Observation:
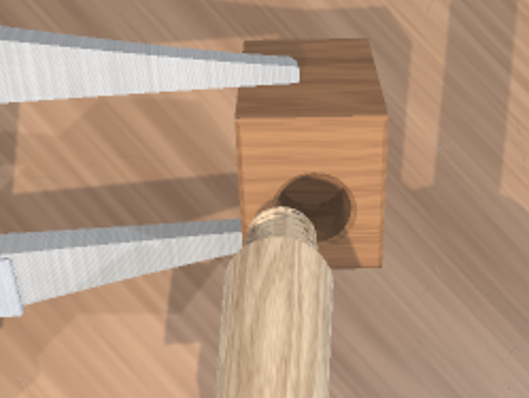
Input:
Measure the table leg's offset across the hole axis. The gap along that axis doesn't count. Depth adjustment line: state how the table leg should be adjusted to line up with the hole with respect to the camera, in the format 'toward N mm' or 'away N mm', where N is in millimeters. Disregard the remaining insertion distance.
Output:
toward 1 mm
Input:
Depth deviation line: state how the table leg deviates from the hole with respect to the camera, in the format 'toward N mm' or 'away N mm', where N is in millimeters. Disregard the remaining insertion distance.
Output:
away 1 mm
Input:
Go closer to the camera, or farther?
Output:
Closer.
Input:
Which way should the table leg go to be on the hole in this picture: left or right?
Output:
right
